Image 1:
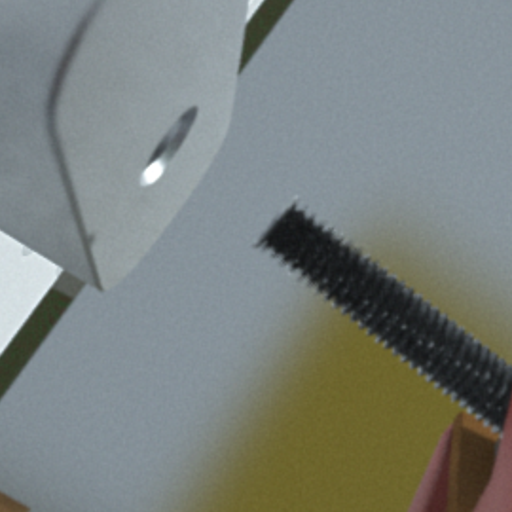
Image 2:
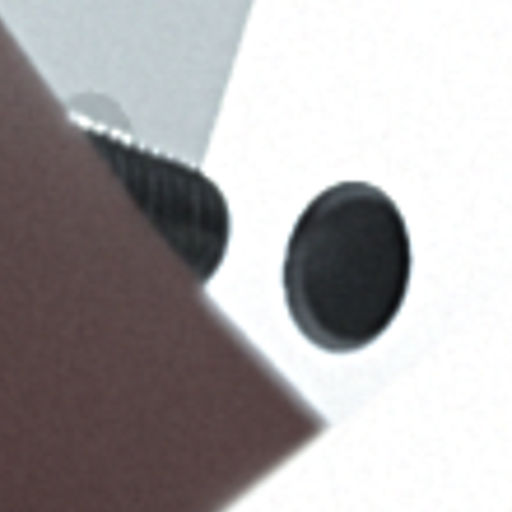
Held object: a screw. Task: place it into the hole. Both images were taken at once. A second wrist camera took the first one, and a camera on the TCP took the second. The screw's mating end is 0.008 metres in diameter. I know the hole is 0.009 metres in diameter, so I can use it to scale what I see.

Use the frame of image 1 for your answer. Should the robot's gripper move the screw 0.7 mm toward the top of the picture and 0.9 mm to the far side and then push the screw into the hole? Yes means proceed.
No. Tilt the screw's tail end 5° toward the top of the picture and 3° to the near side, pivoting on its tip. Then make that move, and slide it straight in.
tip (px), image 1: [272, 220]
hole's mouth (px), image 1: [169, 146]
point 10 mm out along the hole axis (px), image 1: [246, 195]
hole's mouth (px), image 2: [345, 264]
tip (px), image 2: [184, 235]
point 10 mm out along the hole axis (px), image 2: [228, 232]
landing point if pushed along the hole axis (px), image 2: [353, 280]
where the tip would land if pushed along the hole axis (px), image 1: [164, 150]
